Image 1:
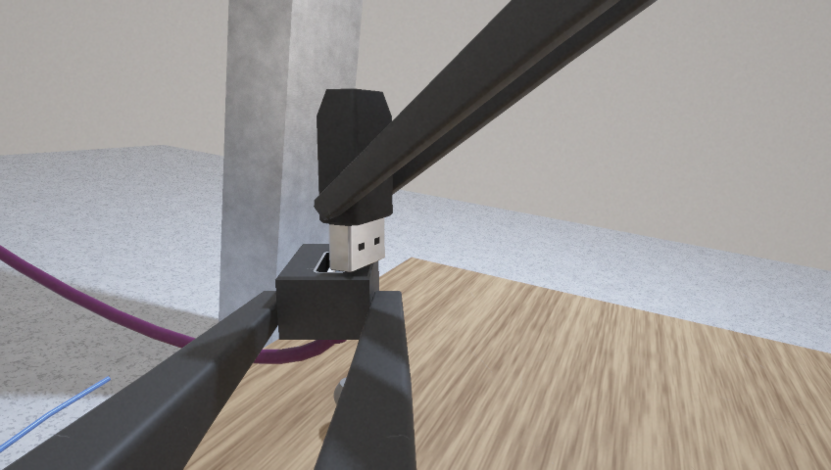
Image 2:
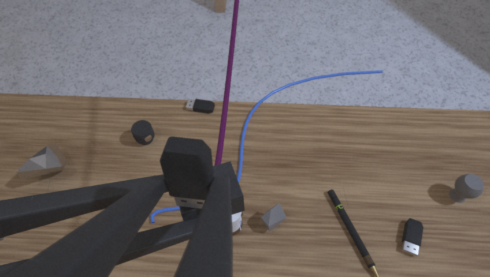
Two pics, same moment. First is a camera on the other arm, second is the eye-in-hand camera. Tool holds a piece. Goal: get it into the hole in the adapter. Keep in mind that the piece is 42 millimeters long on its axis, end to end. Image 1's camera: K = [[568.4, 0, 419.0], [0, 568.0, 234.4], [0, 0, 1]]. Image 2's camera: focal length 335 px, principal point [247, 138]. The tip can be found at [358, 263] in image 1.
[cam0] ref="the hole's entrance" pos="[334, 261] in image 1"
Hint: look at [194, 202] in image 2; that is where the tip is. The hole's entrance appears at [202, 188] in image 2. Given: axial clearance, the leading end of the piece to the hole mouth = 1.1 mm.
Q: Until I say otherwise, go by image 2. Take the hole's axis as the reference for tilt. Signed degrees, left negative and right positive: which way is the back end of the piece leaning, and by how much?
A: +3°

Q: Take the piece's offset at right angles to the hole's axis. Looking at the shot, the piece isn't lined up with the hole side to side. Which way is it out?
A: Left

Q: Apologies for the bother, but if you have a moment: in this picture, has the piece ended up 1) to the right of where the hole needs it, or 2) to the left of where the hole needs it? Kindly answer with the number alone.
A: 2

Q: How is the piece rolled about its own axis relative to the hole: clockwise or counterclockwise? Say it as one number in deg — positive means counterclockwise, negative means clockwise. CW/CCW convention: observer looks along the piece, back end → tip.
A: -25

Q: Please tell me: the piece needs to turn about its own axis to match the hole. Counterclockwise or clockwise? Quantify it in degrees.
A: Counterclockwise, 25°

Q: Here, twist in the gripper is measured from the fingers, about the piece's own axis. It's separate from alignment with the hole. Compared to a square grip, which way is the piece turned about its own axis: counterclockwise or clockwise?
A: Clockwise

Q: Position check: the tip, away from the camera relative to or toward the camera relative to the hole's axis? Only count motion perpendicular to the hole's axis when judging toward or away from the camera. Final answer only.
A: Toward

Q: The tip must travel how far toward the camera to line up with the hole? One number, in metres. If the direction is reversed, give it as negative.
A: -0.0068
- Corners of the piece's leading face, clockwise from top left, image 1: [328, 269], [365, 255], [386, 257], [351, 272]
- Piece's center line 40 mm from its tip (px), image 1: [355, 99]
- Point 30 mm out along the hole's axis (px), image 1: [330, 145]
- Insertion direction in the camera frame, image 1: [0.00, 0.97, 0.25]
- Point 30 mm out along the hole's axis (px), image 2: [193, 151]
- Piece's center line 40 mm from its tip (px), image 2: [184, 148]
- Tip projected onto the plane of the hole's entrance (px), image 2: [194, 203]
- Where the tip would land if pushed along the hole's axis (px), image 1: [358, 267]

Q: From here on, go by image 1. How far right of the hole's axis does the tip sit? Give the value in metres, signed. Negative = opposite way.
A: 0.0060

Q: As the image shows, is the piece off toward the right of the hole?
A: Yes
